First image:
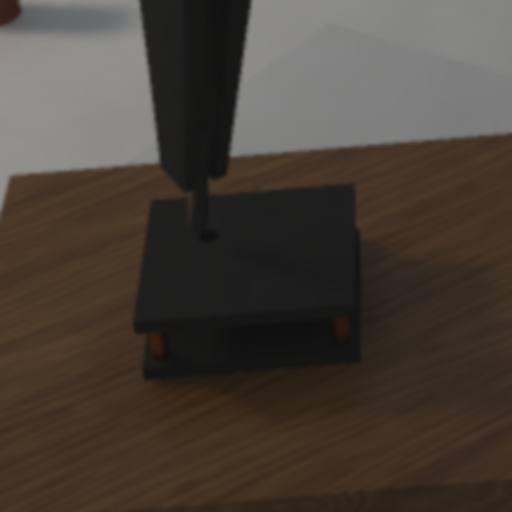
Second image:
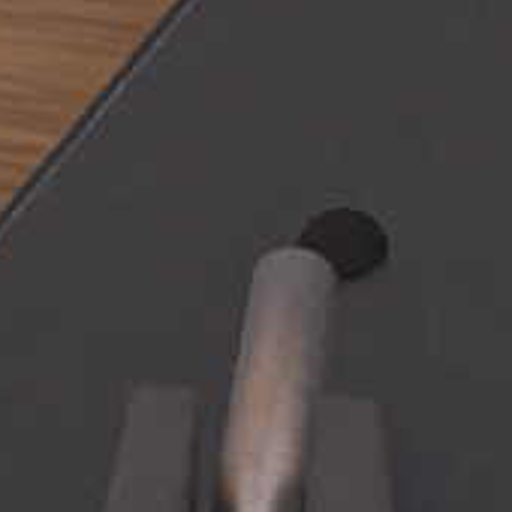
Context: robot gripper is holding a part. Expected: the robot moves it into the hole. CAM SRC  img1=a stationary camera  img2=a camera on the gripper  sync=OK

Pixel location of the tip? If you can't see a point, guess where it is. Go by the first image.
x=198, y=224
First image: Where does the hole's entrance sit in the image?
x=208, y=236
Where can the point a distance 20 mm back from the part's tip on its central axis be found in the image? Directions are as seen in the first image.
x=198, y=184
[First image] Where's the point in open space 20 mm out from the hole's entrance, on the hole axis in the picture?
x=199, y=182
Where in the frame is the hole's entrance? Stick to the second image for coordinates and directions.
x=342, y=252
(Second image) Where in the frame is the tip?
x=294, y=283
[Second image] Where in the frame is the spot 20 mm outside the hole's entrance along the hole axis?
x=344, y=327
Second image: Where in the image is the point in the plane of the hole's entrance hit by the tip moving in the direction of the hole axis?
x=296, y=260
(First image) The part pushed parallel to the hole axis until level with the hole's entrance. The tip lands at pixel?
x=200, y=241
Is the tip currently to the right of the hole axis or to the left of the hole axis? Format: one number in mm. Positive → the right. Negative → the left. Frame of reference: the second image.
-3
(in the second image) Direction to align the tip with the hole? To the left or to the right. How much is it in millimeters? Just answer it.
right, 3 mm
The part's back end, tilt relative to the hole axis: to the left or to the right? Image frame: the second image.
left
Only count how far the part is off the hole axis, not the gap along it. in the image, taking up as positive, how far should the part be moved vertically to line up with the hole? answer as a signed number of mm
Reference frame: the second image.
+1 mm
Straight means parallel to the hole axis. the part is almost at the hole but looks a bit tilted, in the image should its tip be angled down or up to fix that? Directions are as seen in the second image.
its tip should be angled down.
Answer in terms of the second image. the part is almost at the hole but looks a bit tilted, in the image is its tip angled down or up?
its tip is angled up.
